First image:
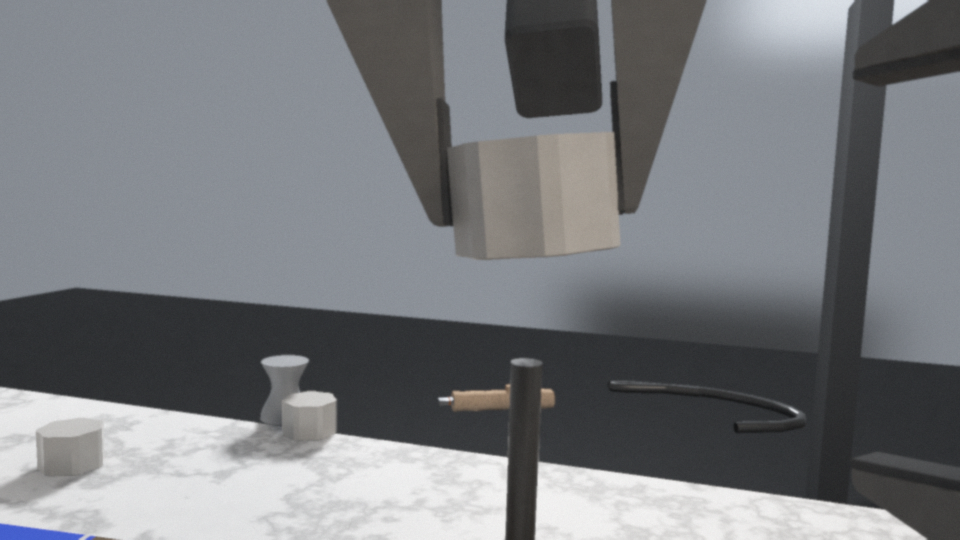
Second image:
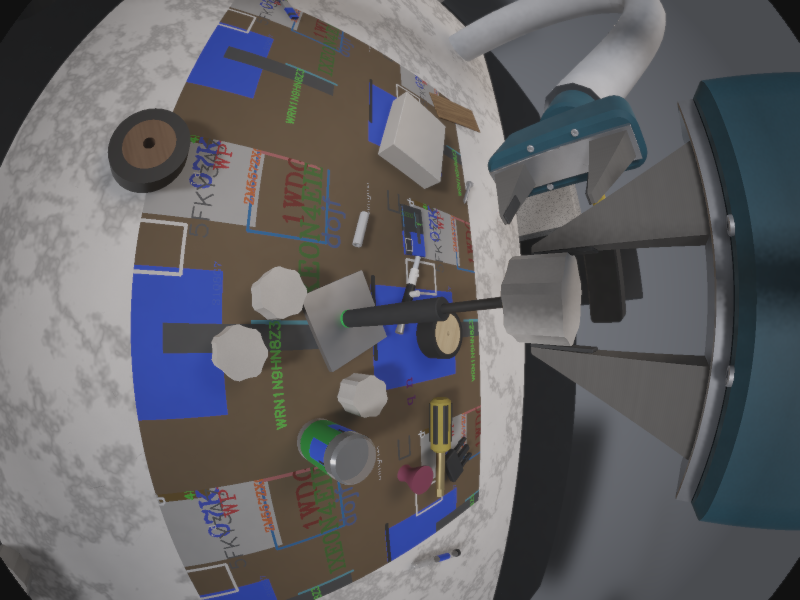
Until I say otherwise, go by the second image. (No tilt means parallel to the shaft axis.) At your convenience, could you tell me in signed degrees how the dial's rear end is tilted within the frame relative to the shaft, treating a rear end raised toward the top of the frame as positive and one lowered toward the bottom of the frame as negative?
-6°
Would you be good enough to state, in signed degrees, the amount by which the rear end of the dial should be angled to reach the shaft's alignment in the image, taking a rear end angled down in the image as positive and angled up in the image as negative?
-6°
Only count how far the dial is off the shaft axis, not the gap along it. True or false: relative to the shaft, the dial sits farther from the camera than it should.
False
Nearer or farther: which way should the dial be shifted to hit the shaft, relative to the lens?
Farther
